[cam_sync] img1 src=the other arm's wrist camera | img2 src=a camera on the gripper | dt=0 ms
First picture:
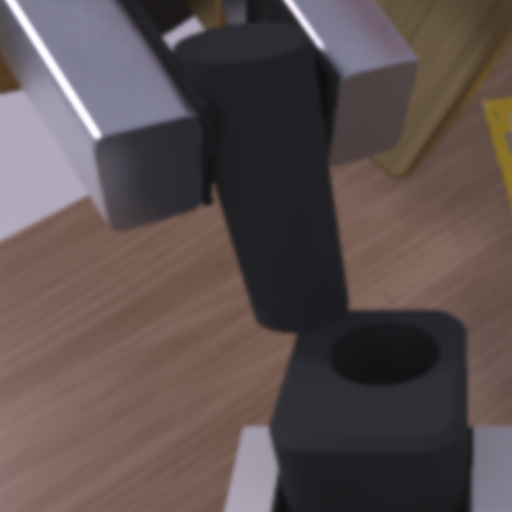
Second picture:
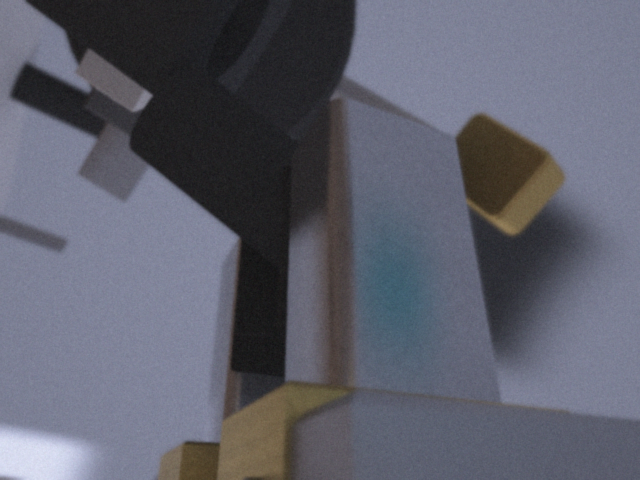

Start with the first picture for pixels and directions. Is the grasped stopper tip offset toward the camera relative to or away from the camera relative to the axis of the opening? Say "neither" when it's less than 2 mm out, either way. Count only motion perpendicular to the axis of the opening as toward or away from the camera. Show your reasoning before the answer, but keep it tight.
The first picture: leading end at (301, 307), opening at (384, 352)
The second picture: leading end at (165, 109), opening at (238, 33)
Let g be the gap along the axis, d the offset away from the first picture's camera, and s the offset to the right in the first picture
s ≈ -12.1 mm
In the first picture it looks 8.7 mm out along the axis: 0.83 g + 0.55 d + 0.03 s = 8.7
In the second picture it looks -3.1 mm out along the axis: 0.96 g - 0.27 d - 0.06 s = -3.1
Solving: g = 0.5 mm, d = 15.8 mm
So: away
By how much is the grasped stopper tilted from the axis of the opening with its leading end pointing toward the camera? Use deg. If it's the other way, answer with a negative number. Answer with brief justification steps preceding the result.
If it were straight, the grasped stopper would be seen about 60° from end-on
It's seen about 60° from end-on
Its back end leans 60 - 60 = 0°
So: 0
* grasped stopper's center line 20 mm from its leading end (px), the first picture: (276, 191)
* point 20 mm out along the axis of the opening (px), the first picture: (372, 232)
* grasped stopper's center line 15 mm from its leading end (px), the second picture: (245, 171)
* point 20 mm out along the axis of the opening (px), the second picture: (334, 106)
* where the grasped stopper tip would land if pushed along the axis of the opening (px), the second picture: (163, 107)
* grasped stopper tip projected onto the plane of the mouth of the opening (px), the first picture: (302, 309)
